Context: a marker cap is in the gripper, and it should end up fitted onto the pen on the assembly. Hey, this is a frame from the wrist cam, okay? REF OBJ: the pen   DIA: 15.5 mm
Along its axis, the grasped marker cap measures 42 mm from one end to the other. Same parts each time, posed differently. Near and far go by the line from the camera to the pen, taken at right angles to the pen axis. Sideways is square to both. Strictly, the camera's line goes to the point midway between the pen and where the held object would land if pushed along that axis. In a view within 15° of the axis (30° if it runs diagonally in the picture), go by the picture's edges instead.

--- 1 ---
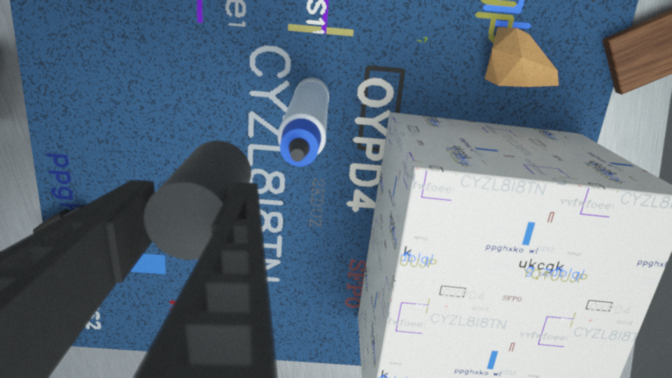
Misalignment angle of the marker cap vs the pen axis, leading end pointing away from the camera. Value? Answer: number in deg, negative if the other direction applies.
2.7

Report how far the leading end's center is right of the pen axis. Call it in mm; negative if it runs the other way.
-21.2

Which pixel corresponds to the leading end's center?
(219, 171)

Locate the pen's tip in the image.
(297, 155)

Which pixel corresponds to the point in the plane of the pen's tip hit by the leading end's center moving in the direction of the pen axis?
(225, 162)

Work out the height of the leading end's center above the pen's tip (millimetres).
9.4

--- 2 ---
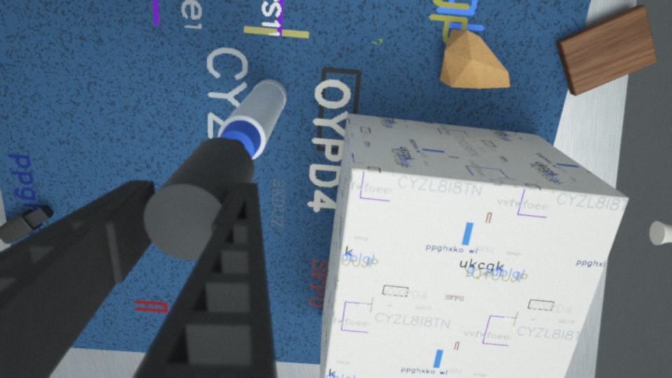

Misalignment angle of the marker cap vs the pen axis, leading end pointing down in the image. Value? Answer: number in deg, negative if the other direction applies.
0.0

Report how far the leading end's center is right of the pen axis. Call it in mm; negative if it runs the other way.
0.0

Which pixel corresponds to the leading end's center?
(222, 167)

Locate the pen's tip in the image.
(230, 156)

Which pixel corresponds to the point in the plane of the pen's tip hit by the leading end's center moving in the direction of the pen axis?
(230, 156)

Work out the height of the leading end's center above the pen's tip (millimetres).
11.6

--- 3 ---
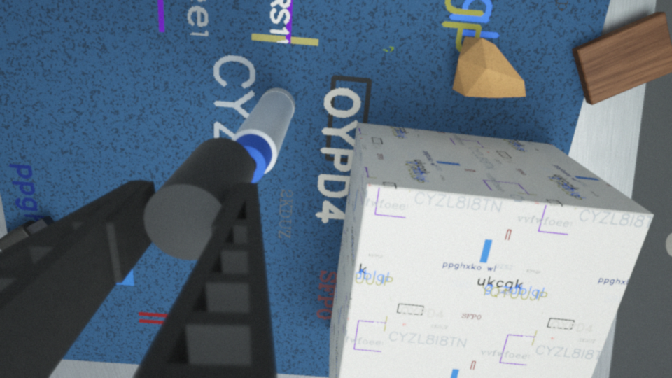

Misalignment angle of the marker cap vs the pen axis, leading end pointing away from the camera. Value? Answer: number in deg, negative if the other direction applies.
0.0

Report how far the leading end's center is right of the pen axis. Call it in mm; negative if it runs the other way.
-6.1

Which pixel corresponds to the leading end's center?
(222, 167)

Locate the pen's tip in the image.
(241, 173)

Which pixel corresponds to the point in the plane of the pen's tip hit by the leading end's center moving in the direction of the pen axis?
(224, 165)

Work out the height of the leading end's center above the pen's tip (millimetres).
2.8

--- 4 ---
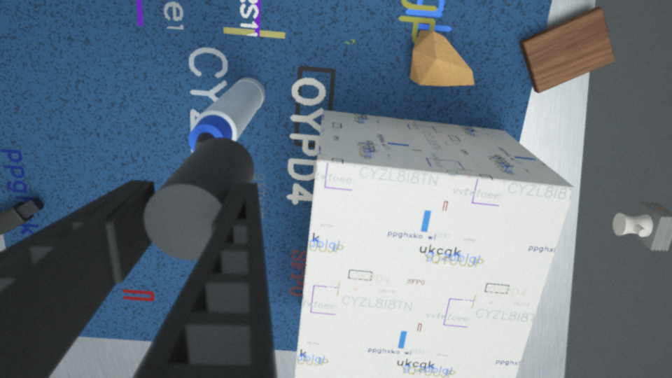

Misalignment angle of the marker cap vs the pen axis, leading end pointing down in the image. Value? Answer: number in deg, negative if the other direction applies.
0.0

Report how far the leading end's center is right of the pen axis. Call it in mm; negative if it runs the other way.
14.1

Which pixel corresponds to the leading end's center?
(222, 167)

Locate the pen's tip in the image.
(200, 148)

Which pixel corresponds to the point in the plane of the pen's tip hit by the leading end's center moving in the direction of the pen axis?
(237, 144)

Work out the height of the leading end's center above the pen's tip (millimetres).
26.4

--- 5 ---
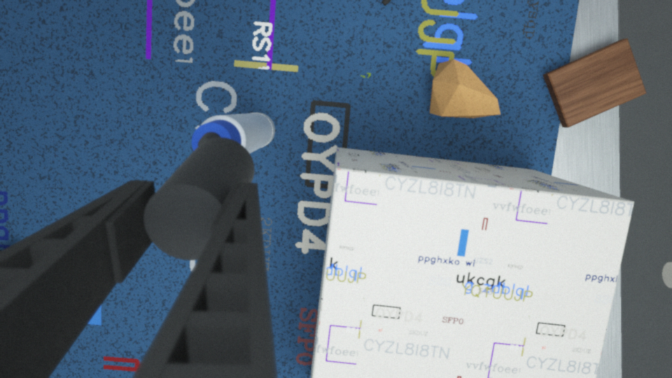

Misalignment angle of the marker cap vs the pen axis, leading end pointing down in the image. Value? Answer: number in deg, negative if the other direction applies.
-12.1

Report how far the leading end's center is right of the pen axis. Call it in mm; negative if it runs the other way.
6.2

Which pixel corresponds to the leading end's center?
(222, 167)

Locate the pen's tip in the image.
(204, 144)

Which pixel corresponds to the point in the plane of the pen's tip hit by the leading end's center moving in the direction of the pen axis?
(224, 166)

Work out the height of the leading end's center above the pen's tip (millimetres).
2.3

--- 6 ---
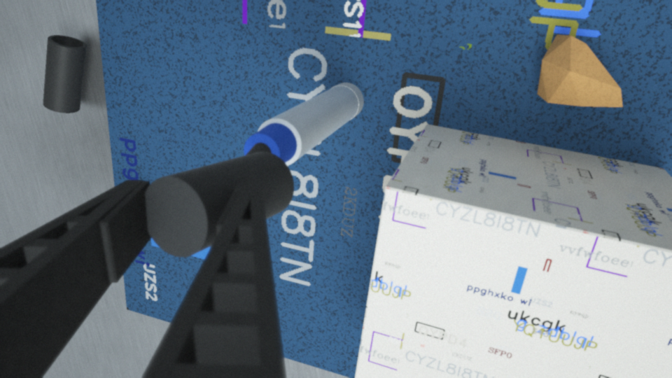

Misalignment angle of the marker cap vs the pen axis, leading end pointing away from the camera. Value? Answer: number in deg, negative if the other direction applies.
-1.3

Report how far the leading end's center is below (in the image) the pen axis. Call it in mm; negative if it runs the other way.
9.2

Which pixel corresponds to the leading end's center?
(266, 183)

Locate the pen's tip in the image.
(249, 160)

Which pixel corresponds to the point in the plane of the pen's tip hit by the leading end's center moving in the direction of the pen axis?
(273, 177)

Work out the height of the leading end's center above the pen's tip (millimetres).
5.3

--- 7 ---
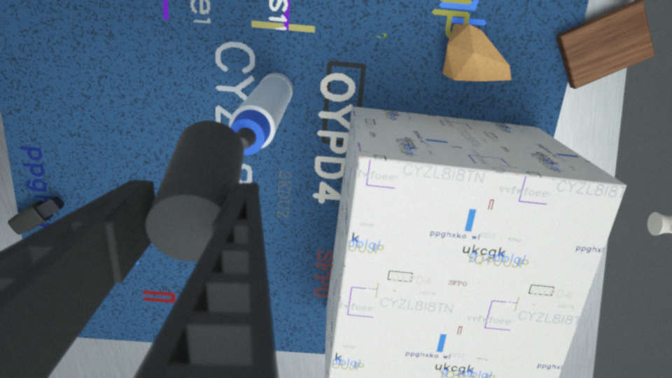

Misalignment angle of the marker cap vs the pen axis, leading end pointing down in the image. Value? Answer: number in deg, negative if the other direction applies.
-11.2

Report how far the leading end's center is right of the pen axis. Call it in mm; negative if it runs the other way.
-5.9

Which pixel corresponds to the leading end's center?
(211, 149)

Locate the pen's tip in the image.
(241, 144)

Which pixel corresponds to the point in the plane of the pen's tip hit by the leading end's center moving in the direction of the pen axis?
(224, 133)

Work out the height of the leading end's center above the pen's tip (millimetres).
20.1

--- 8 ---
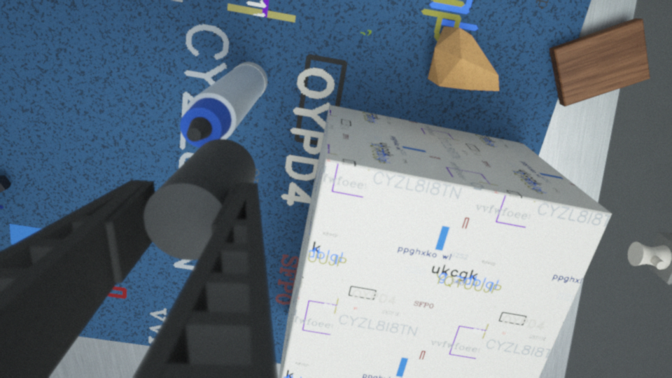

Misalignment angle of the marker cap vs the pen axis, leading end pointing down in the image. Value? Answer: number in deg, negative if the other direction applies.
1.0

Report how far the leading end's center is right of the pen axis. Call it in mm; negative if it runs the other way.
9.3

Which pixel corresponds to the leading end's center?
(224, 169)

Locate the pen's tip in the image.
(193, 134)

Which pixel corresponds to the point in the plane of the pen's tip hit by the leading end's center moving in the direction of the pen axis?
(225, 167)

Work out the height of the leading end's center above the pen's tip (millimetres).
1.9
